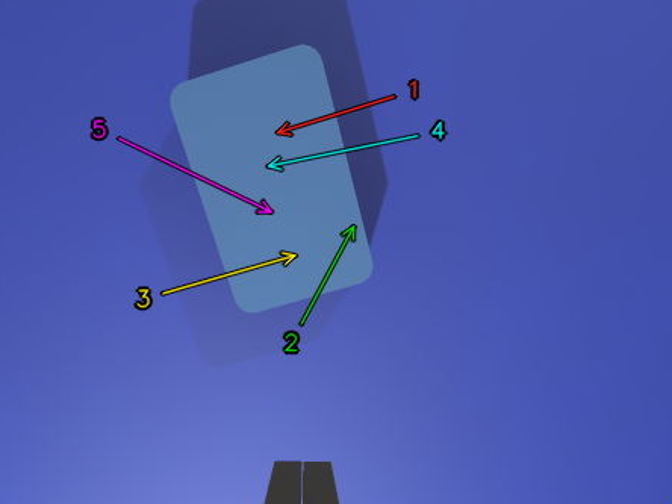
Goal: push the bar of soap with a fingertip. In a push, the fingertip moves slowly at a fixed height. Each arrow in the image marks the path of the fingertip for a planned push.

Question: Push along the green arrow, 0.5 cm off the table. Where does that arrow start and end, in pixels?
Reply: From [301, 324] to [353, 226]

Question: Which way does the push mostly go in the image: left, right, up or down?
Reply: up

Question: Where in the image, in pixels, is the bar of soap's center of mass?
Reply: [277, 187]

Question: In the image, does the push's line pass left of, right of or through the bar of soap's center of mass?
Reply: Right of it

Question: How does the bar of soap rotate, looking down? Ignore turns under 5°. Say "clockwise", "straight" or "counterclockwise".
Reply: counterclockwise
